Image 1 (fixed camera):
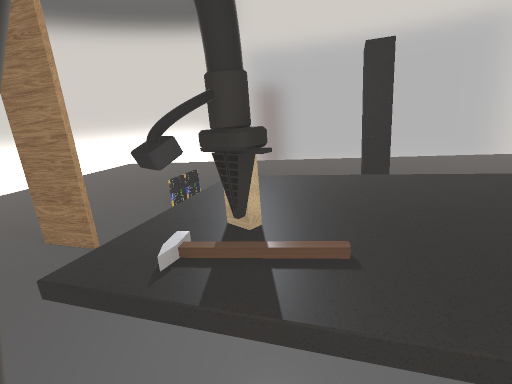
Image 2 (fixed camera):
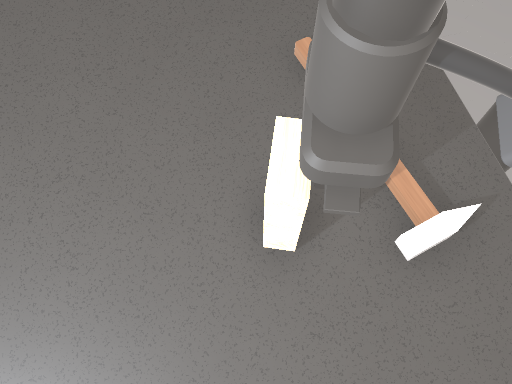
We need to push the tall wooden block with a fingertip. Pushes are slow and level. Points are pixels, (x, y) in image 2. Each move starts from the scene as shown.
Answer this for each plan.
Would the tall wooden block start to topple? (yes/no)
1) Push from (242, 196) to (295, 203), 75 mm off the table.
yes
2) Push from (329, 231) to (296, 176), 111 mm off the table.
yes
